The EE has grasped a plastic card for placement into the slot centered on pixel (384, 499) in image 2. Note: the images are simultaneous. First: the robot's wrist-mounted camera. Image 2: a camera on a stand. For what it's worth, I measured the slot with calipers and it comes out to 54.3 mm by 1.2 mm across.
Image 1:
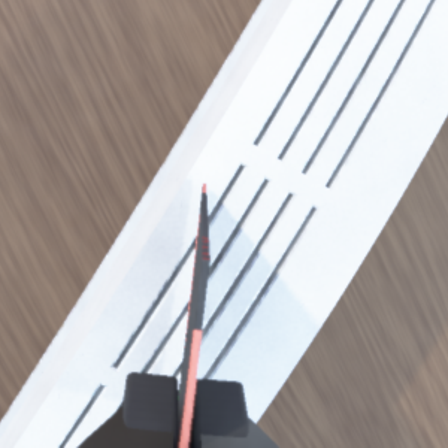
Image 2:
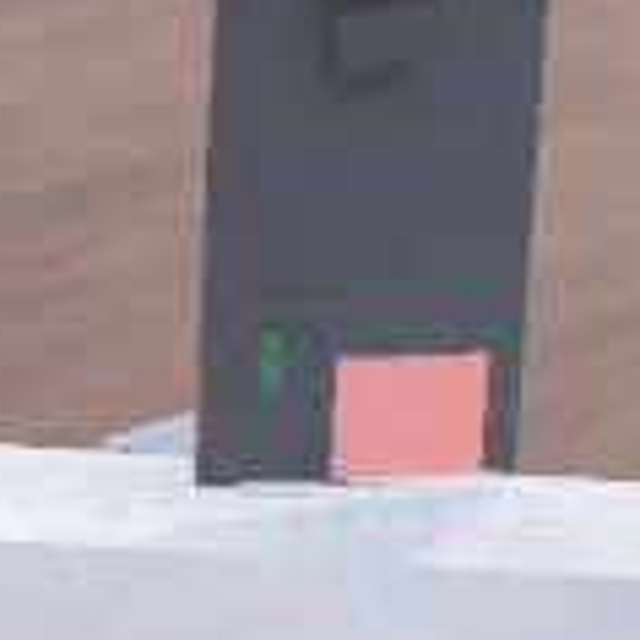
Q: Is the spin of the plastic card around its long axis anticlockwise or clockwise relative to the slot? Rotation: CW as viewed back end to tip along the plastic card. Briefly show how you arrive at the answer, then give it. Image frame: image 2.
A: Across its tip, its midline runs from [202, 486] to [505, 471]
Matched to the slot, that would run from [191, 469] to [523, 488]
So it's rolled about 25° anticlockwise
=> Anticlockwise
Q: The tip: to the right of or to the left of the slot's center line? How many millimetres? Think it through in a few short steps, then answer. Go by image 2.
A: Tip at [356, 479], slot at [384, 499]
Gap along the axis ≈ 2.9 mm
Pushed straight in, it lands at [354, 497]
Its miss has a component of 29.9 px to the left
Scale that way ≈ 6.49 px/mm
Offset = 29.9 / 6.49 = 4.6 mm
=> 4.6 mm left
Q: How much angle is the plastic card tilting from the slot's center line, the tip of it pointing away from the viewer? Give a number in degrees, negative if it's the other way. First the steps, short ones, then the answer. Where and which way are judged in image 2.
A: If it were straight, the plastic card would be seen about 71° from end-on
It's seen about 77° from end-on
Its back end leans 77 - 71 = 6° away from the viewer, so its tip points toward the viewer
=> -6
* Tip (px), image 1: [190, 304]
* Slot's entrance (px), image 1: [202, 284]
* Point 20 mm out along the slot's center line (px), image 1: [210, 311]
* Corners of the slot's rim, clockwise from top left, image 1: [262, 182], [267, 185], [143, 379], [139, 376]
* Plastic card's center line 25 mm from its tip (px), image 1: [188, 336]
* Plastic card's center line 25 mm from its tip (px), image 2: [365, 319]
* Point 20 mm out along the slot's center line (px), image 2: [392, 375]
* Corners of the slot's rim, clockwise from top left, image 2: [216, 488], [555, 508], [555, 511], [216, 491]
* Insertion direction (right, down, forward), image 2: [-0.01, 0.94, 0.35]
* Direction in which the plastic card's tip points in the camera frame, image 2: [-0.02, 0.96, 0.26]
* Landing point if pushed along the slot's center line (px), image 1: [190, 300]
